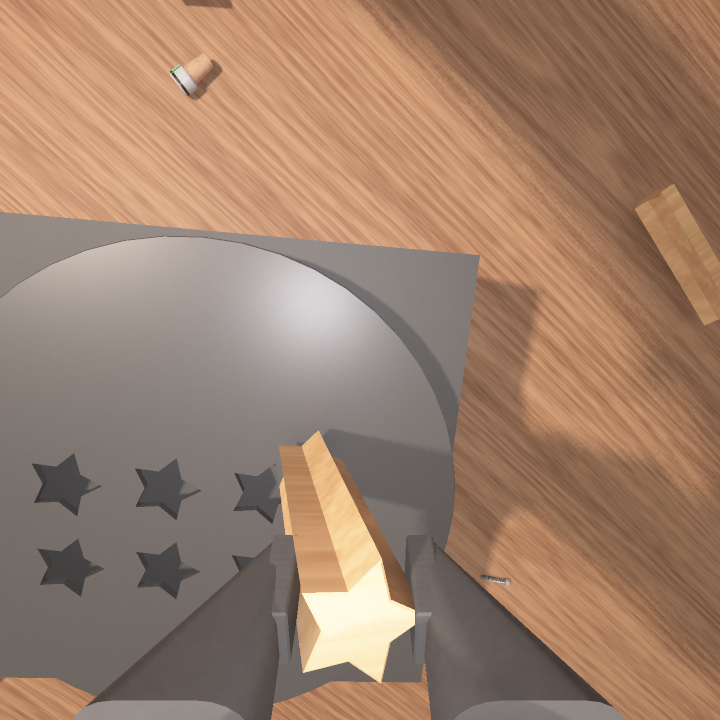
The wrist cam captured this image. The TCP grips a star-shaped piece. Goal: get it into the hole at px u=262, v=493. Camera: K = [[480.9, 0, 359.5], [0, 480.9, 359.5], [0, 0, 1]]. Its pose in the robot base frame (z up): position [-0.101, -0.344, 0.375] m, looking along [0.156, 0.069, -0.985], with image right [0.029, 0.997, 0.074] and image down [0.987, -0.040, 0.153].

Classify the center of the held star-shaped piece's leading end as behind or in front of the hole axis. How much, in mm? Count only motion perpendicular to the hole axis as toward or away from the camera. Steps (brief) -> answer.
Tip at (307, 463), hole at (262, 493)
Gap along the axis ≈ 10.0 mm
Pushed straight in, it lands at (308, 453)
Its miss has a component of 46.3 px toward the viewer
Scale that way ≈ 1.98 px/mm
Offset = 46.3 / 1.98 = 23.4 mm
=> in front, 23.4 mm
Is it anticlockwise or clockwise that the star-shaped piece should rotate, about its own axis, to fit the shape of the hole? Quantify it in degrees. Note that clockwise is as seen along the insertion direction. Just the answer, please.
clockwise, 4°
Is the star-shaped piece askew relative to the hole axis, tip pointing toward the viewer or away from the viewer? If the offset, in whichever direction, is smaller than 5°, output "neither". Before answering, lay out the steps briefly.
Tip at (307, 463)
50 mm back along its center line: (322, 510)
If it were straight, that would be at (302, 526)
The difference has a component of 18.1 px toward the viewer
At about 2.66 px/mm, that's 18.1 / 2.66 = 6.8 mm
Its tail end leans asin(6.8 / 50) = 8° that way, so its tip points away from the viewer
=> away
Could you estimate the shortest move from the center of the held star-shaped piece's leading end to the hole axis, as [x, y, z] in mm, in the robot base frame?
[18.8, -22.3, -1.6]
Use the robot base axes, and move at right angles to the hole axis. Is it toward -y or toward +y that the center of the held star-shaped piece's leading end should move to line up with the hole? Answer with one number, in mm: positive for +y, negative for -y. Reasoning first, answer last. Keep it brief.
Move to the right ≈ -17.6 mm, along [0.22, 0.98, -0.01]
Move away from the viewer ≈ 23.3 mm, along [0.97, -0.22, -0.07]
y: -17.6 × 0.98 + 23.3 × -0.22 = -22.4 mm
=> -22.4
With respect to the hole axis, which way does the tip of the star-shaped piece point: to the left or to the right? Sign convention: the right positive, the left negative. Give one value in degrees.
-7
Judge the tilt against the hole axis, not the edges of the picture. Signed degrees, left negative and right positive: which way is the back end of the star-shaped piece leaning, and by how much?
+7°
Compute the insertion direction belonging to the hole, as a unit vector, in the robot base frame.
[-0.07, 0.01, -1.00]
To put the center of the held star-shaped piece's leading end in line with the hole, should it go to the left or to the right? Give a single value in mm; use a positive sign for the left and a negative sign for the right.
17.6
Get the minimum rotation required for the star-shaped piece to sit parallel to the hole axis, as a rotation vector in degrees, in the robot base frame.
[8, 6, -1]
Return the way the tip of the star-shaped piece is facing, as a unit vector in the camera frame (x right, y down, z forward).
[-0.21, -0.11, 0.97]
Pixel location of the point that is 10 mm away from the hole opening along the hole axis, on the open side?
(260, 504)
